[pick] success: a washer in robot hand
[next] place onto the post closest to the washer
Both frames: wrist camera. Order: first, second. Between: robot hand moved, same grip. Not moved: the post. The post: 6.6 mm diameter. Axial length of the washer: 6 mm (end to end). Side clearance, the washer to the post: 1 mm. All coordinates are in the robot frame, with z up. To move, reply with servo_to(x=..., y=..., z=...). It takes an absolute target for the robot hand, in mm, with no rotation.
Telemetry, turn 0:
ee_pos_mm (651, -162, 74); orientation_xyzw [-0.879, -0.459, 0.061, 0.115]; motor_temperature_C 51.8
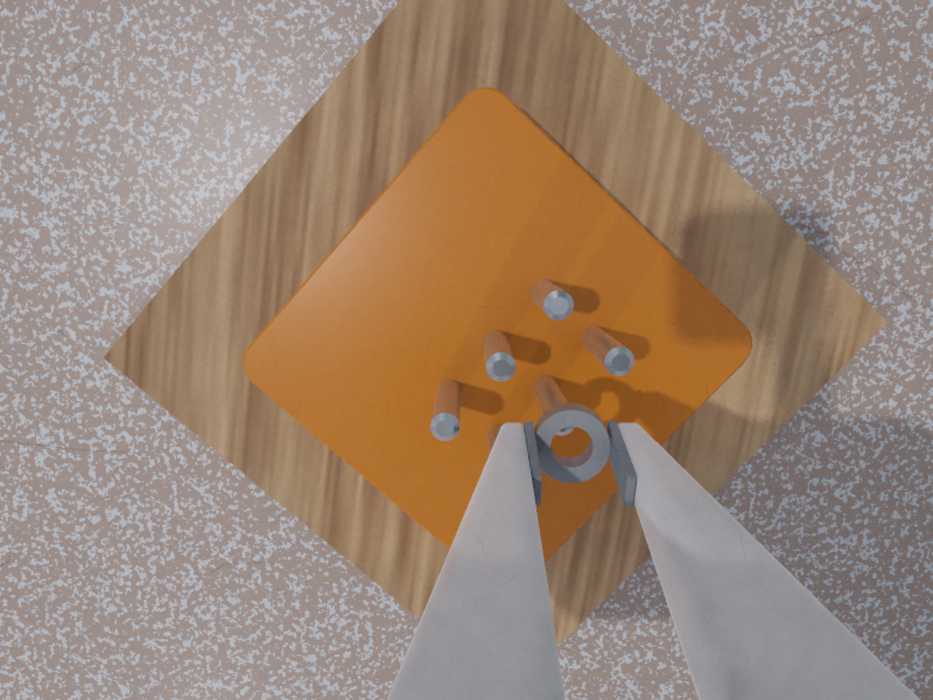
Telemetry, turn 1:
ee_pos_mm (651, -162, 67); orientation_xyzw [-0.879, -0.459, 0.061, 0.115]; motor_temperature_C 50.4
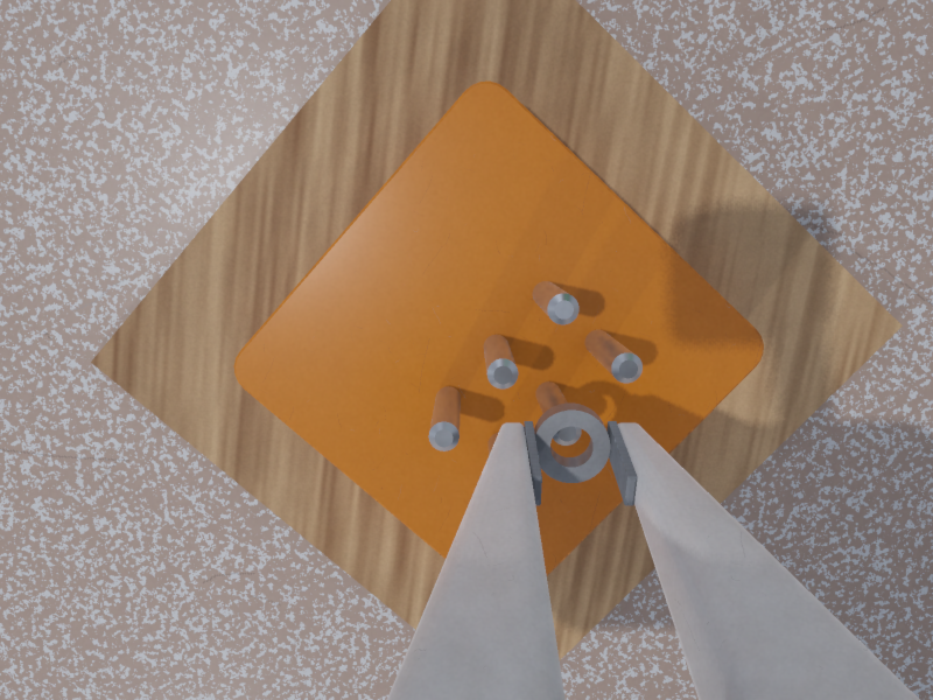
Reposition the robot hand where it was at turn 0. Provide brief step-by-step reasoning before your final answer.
Now at (651, -162, 67)
Move by (0, 0, 7)
x: 651 + 0 = 651
y: -162 + 0 = -162
z: 67 + 7 = 74
So: servo_to(x=651, y=-162, z=74)

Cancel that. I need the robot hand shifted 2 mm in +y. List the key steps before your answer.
Now at (651, -162, 67)
Move by (0, 2, 0)
x: 651 + 0 = 651
y: -162 + 2 = -160
z: 67 + 0 = 67
So: servo_to(x=651, y=-160, z=67)
